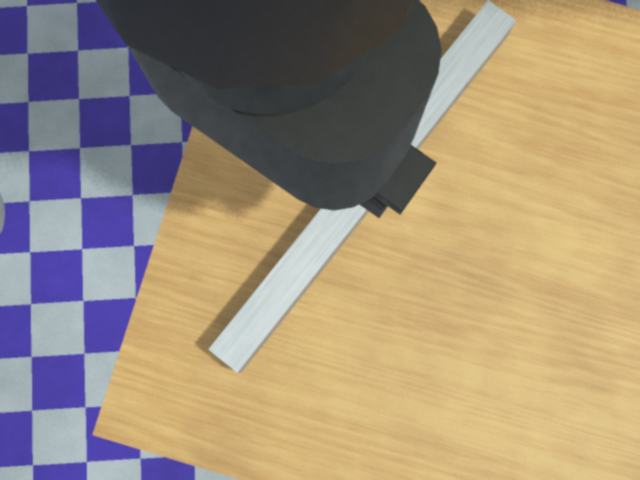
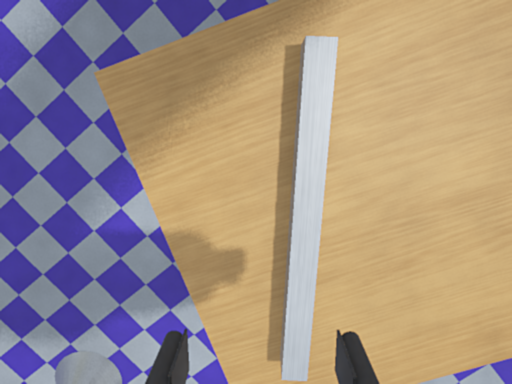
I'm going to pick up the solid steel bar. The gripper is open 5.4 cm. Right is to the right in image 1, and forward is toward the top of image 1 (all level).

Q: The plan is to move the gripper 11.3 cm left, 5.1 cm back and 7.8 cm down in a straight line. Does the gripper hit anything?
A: No
